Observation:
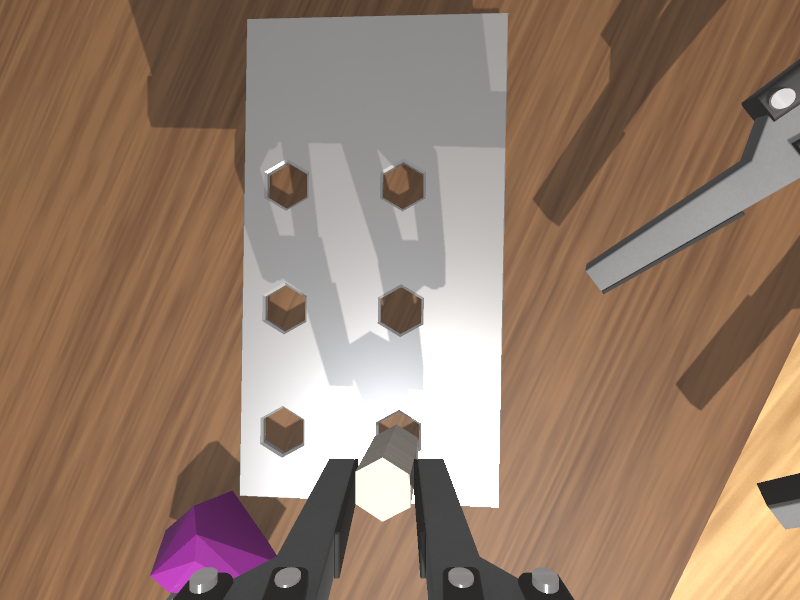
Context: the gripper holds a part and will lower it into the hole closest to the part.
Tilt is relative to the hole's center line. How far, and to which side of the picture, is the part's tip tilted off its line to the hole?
4° to the right
